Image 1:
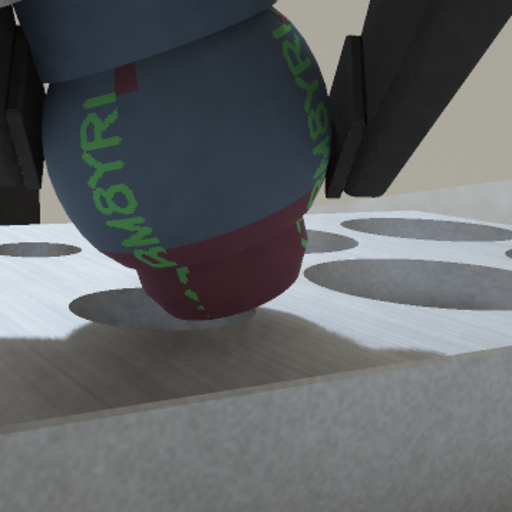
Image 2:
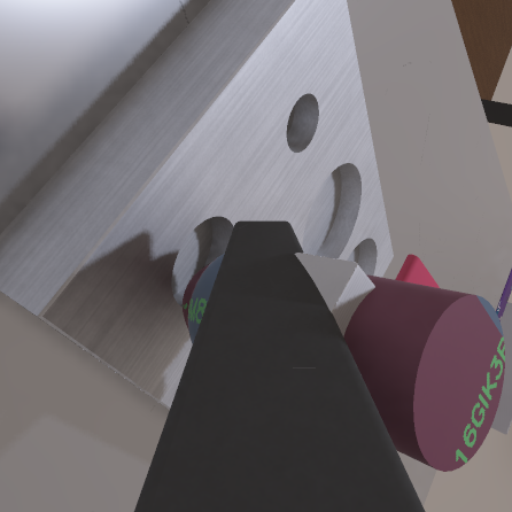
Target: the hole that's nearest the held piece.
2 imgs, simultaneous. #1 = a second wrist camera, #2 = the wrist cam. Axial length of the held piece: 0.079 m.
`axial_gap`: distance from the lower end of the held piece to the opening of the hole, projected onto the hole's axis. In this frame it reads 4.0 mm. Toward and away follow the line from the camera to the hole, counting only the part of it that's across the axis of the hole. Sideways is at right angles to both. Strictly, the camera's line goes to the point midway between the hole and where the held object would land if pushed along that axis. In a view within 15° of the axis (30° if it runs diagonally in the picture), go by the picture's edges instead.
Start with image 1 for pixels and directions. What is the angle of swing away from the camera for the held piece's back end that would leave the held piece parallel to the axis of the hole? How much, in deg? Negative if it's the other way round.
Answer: 11
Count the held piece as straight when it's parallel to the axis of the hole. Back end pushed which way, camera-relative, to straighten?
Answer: Away from the camera.
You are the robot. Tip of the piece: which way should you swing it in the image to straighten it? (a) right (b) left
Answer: b
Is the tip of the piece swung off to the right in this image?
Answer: Yes.
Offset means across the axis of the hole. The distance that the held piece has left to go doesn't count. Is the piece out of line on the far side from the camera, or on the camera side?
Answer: On the camera side, 2 mm.
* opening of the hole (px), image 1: (162, 306)
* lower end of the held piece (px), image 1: (231, 286)
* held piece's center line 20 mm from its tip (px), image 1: (192, 156)
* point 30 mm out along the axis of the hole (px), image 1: (167, 99)
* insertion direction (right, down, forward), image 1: [-0.03, 0.95, 0.32]
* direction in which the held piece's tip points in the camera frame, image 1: [0.30, 0.83, 0.46]
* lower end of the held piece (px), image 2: (212, 300)
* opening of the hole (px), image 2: (206, 262)
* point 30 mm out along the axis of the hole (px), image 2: (292, 302)
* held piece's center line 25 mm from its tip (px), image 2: (268, 318)
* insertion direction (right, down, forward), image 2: [-0.79, -0.29, 0.54]
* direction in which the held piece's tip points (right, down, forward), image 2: [-0.63, -0.04, 0.77]
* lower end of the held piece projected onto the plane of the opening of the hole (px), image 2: (202, 295)
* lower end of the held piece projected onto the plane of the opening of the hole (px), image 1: (230, 312)
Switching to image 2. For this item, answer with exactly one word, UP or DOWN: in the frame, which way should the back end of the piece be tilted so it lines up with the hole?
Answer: DOWN
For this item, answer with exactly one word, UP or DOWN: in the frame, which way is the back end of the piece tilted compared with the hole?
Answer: UP
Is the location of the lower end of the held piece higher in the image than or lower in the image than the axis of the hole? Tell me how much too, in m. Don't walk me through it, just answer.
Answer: 0.009 m lower
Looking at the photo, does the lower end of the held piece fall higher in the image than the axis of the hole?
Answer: no
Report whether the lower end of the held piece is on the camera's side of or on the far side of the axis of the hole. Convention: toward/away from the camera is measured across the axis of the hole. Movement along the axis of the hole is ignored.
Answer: far side
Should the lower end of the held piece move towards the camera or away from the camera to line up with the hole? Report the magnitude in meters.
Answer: 0.006 m towards
